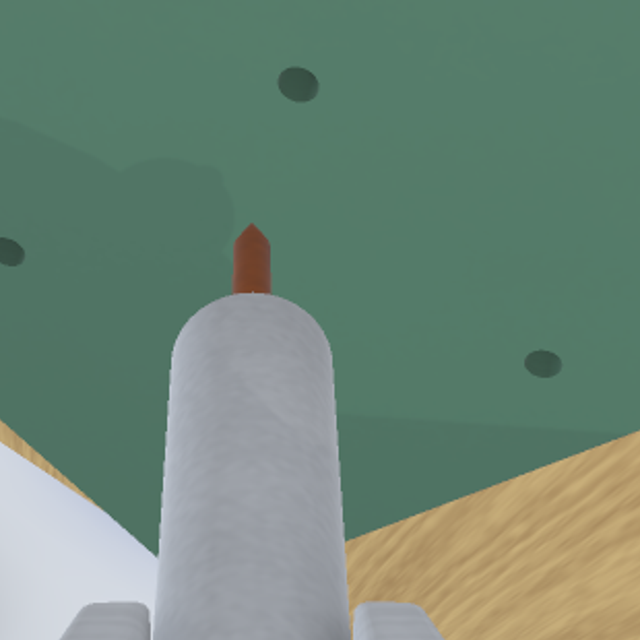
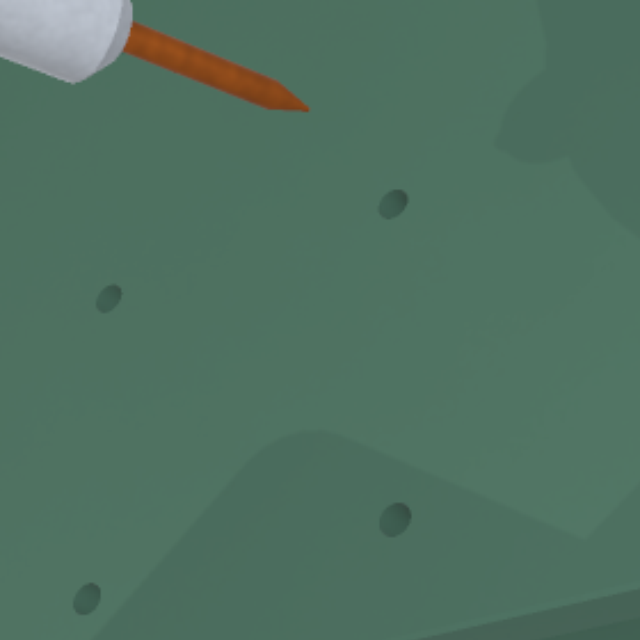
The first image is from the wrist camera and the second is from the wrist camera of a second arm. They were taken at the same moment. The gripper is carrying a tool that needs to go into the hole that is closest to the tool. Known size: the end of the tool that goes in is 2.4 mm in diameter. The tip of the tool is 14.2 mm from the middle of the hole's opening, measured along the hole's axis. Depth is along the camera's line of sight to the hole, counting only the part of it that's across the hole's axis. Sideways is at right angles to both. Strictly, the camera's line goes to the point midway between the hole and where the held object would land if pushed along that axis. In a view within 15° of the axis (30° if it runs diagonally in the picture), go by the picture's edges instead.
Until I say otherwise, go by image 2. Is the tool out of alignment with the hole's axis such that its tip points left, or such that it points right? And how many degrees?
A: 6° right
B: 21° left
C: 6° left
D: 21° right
D
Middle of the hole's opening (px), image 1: [298, 84]
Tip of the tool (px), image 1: [251, 225]
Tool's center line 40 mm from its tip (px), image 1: [251, 558]
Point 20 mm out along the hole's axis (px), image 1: [236, 283]
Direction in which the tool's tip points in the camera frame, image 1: [0.00, -0.61, 0.79]
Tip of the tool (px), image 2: [308, 109]
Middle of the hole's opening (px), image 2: [393, 204]
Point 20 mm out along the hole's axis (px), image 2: [262, 69]
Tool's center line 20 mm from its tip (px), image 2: [85, 19]
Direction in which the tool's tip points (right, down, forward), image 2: [0.72, 0.17, 0.68]
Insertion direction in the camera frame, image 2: [0.43, 0.37, 0.83]
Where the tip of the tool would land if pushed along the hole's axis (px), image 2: [397, 201]
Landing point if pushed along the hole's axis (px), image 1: [294, 88]
